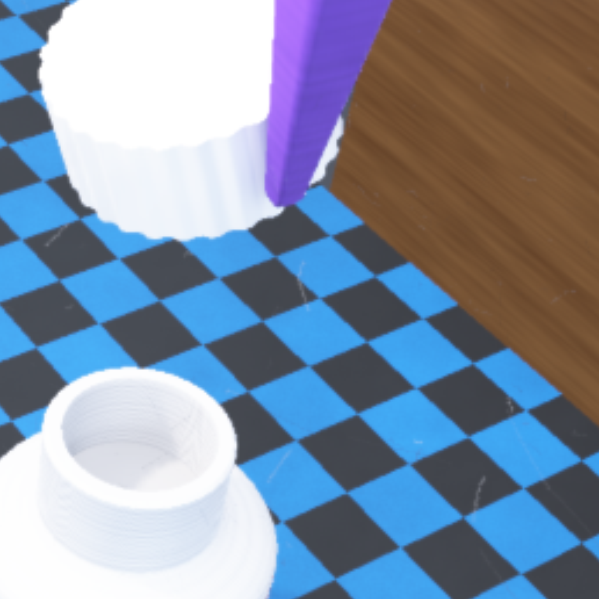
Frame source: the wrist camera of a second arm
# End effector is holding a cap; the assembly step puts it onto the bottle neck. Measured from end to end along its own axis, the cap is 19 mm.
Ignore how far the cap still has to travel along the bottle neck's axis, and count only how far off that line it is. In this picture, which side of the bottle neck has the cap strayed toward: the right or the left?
It has strayed toward the right.
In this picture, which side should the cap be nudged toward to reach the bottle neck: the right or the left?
It should be nudged toward the left.
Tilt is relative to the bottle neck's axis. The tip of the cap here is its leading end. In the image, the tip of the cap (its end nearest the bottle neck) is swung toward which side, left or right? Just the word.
right
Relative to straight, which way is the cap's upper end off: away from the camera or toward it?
Its upper end is off toward the camera.
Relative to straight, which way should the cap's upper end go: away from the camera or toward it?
Its upper end should go away from the camera.
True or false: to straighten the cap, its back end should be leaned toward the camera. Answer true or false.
false
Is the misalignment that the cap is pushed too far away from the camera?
No
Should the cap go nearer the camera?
No
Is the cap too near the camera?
Yes
